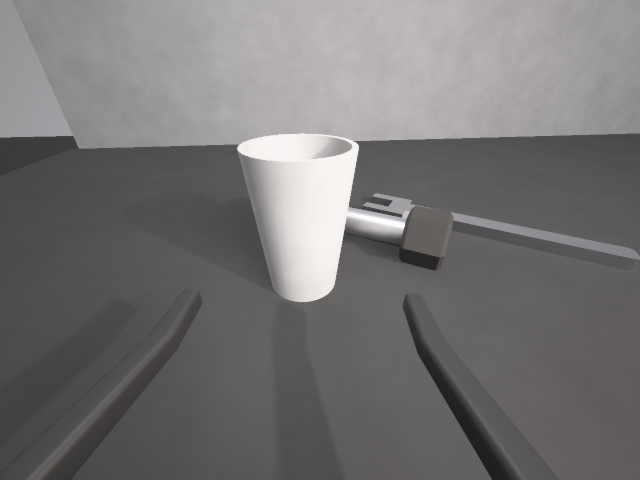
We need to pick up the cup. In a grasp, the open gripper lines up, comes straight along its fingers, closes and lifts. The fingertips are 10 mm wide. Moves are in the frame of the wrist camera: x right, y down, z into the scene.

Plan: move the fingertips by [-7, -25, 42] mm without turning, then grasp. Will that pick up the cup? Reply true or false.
false

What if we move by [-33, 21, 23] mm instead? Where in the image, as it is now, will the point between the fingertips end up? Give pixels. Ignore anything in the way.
[242, 329]

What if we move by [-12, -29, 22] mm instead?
[281, 235]
